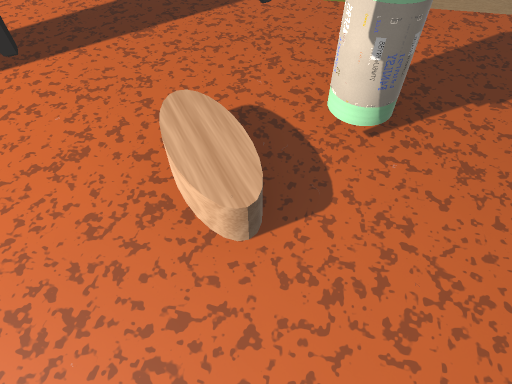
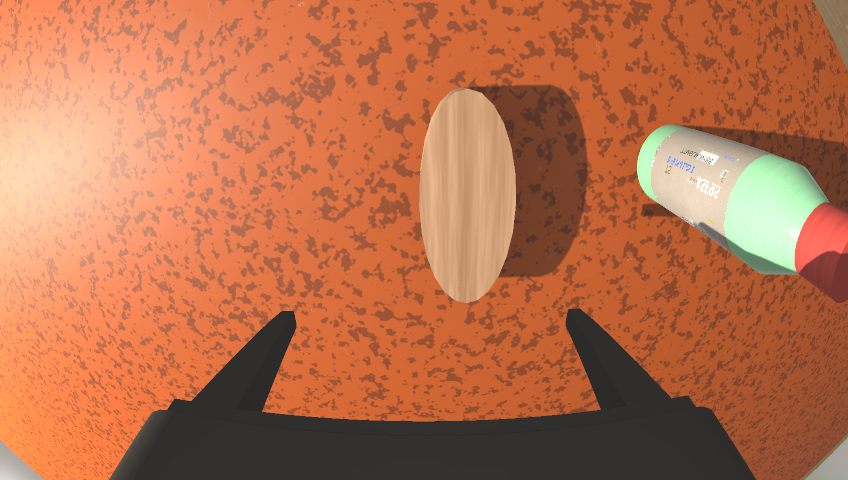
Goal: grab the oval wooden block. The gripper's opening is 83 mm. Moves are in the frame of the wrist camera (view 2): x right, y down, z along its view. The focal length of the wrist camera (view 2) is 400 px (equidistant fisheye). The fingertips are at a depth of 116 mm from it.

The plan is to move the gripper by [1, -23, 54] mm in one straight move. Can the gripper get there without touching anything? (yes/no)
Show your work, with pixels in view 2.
Path of the gripper's tip: [431, 320] to [430, 242]
Height above the table: 96 mm to 38 mm
Nothing is in the way.
Answer: yes

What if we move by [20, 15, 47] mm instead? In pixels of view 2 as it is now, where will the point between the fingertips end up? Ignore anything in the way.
[476, 332]

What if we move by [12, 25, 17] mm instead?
[465, 379]
